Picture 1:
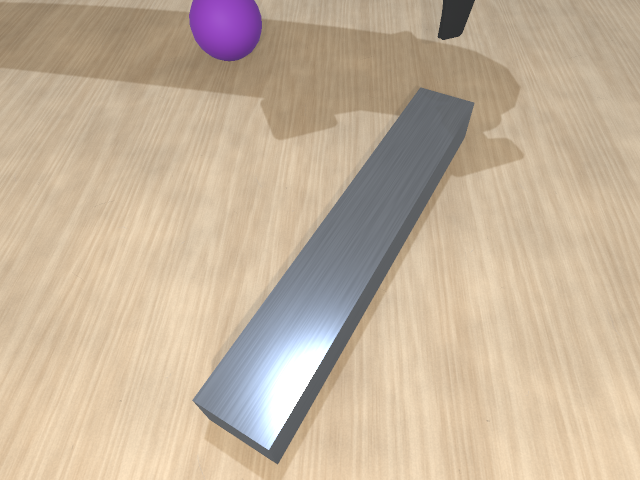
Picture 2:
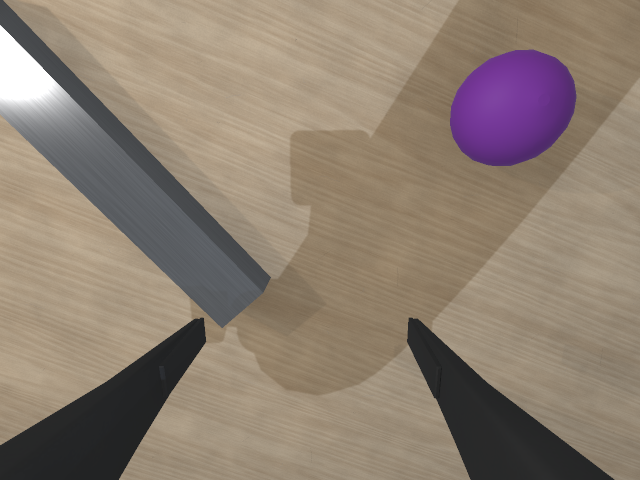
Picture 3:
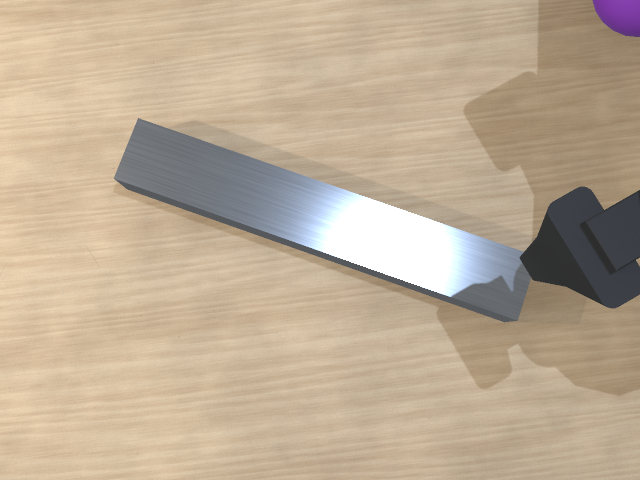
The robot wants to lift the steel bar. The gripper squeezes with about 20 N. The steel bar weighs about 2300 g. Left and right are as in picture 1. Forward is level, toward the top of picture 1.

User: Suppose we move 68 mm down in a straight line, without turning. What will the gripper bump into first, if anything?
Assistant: The steel bar
